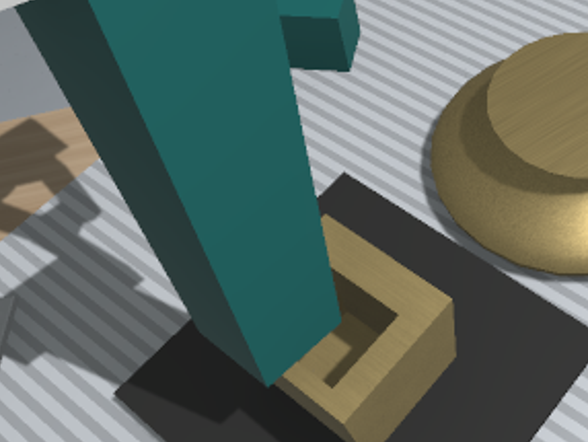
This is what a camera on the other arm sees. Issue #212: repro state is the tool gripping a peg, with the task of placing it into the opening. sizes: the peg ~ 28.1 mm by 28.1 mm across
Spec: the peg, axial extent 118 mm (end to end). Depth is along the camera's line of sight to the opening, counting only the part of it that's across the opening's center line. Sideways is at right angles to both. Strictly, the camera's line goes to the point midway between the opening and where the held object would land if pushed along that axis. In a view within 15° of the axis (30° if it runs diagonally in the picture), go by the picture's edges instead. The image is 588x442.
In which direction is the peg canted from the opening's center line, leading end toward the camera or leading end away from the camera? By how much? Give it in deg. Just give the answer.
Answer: toward, 6 degrees
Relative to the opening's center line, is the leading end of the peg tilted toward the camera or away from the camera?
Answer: toward
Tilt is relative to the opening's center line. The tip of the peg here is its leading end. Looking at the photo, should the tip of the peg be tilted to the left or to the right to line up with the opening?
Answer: To the right.
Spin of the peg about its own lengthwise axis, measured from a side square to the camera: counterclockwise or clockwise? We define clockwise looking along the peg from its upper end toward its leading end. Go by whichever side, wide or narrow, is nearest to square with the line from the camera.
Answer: counterclockwise
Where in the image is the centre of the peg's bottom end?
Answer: [271, 327]
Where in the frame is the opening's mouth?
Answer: [329, 323]
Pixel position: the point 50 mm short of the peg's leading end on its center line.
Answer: [218, 189]
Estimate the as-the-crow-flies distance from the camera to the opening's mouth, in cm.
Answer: 17.2 cm
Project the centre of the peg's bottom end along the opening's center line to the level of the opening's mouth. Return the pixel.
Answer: [275, 333]
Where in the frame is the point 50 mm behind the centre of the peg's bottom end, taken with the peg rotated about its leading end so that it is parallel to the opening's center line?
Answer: [193, 219]
